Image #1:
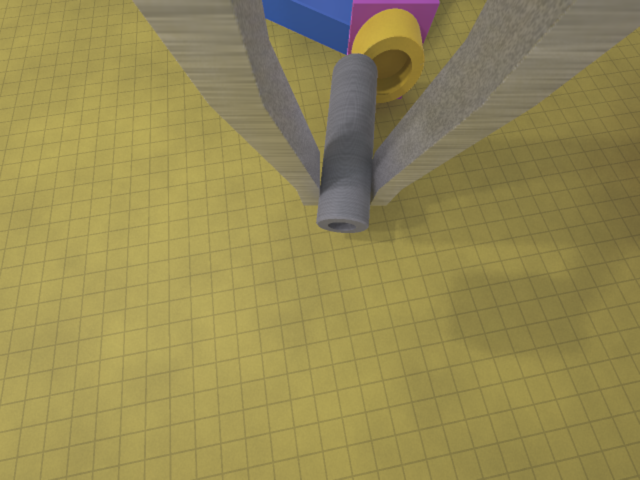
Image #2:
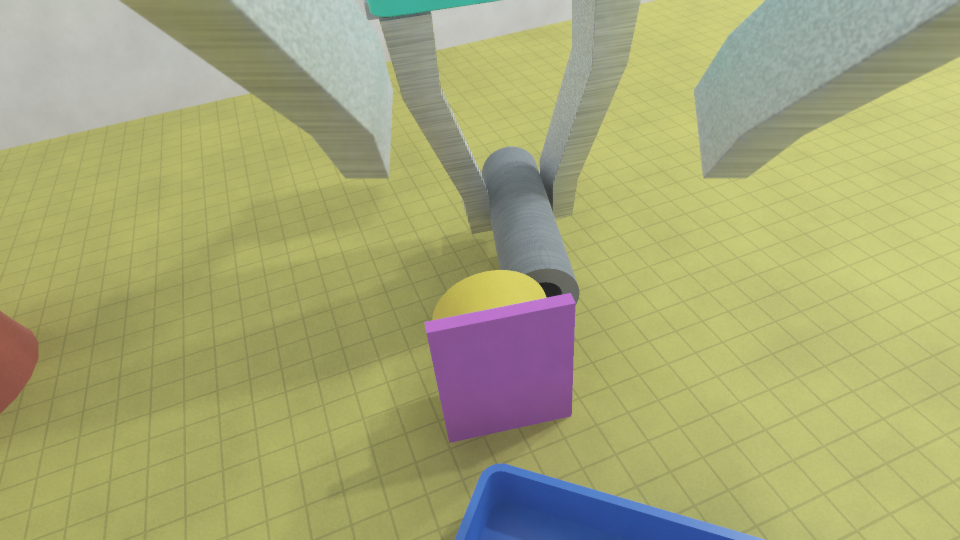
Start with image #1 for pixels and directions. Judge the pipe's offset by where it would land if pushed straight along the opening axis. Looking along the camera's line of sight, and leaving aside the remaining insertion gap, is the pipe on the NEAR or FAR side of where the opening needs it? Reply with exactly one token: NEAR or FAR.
NEAR
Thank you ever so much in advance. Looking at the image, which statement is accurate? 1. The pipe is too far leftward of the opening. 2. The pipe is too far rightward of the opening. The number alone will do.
1
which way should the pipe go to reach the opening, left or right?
right
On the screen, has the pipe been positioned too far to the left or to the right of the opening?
It has been positioned too far to the left.
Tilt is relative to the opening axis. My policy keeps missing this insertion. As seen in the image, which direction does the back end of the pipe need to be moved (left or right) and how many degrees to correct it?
Right, 6 degrees
